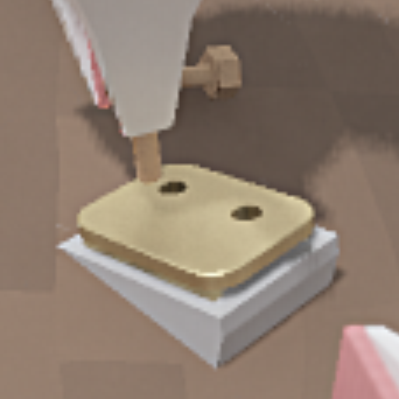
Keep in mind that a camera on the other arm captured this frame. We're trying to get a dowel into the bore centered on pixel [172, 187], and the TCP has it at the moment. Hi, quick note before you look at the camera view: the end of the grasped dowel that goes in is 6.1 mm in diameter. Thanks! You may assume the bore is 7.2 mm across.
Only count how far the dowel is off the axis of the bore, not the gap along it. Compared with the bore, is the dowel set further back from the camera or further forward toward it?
Further forward

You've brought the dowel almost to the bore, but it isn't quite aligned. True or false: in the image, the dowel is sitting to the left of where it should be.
True

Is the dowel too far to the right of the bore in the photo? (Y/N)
N

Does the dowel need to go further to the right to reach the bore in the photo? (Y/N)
Y
